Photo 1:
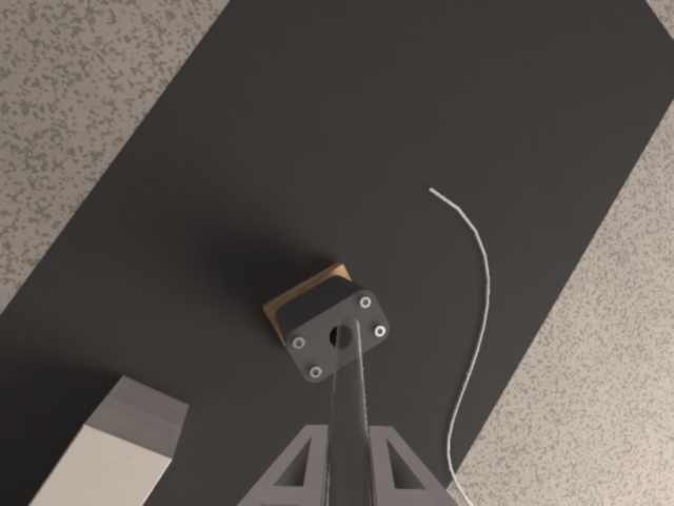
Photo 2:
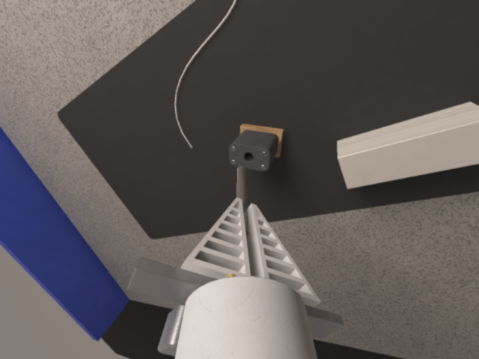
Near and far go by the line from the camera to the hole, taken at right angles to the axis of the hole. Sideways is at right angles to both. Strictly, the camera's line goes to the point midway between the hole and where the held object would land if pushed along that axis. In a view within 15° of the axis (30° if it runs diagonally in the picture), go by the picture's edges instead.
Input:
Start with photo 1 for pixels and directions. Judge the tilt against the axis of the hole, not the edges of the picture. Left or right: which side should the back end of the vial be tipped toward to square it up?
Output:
Right

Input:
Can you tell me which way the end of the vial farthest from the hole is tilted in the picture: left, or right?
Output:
Left

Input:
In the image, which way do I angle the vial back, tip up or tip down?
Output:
Tip down

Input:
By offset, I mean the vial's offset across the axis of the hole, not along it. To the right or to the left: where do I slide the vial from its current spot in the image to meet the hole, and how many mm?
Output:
To the right, 0.7 mm

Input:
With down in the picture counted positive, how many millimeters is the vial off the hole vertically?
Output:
-8.5 mm

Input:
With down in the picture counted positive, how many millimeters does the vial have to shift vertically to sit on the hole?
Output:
8.5 mm

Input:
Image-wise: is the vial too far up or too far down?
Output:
Too far up
